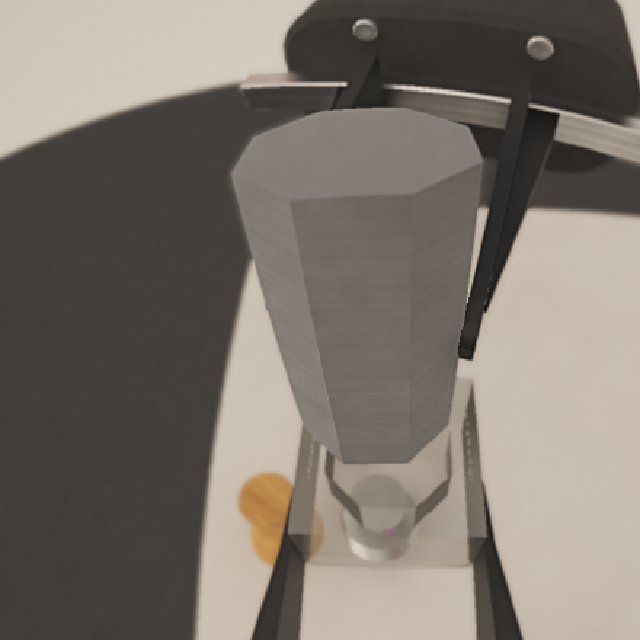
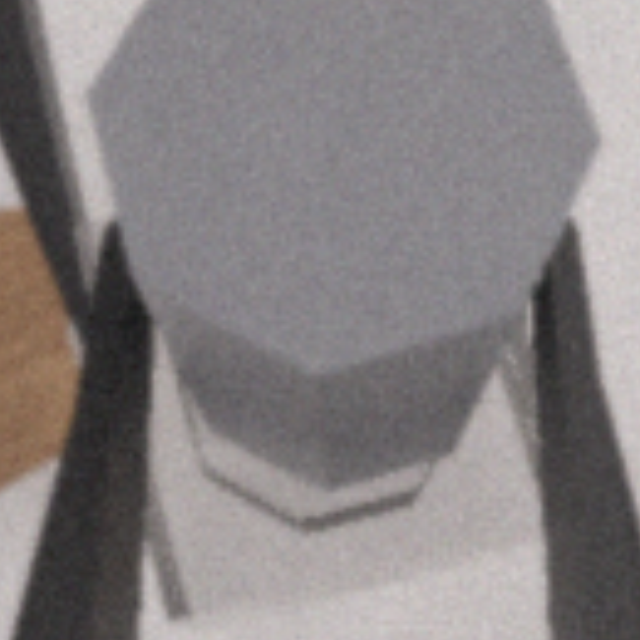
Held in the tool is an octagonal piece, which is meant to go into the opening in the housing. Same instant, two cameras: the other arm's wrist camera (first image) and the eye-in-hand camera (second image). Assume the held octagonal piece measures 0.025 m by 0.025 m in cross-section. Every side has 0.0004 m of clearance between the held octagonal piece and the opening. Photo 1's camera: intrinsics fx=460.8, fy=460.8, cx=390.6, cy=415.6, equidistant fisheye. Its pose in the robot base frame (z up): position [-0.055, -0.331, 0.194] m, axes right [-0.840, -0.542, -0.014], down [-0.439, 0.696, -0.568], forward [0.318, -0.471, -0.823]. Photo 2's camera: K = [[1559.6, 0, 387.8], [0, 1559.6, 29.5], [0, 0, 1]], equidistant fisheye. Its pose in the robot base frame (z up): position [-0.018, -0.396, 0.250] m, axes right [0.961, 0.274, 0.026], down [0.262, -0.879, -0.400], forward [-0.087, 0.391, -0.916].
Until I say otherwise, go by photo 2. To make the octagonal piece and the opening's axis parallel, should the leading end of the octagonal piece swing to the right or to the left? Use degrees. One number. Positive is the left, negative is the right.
-1

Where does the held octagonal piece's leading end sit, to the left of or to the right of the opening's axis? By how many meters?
0.0021 m right
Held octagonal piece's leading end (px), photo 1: (375, 401)
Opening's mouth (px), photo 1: (388, 448)
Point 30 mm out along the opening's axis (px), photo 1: (385, 351)
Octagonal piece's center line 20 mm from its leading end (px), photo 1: (369, 318)
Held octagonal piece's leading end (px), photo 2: (342, 326)
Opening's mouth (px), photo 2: (320, 367)
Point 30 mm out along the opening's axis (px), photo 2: (309, 276)
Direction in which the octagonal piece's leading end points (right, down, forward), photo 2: [-0.03, 0.41, 0.91]
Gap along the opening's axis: 0.0159 m
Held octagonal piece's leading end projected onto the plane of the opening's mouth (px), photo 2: (344, 368)
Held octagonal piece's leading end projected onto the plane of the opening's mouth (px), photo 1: (378, 445)
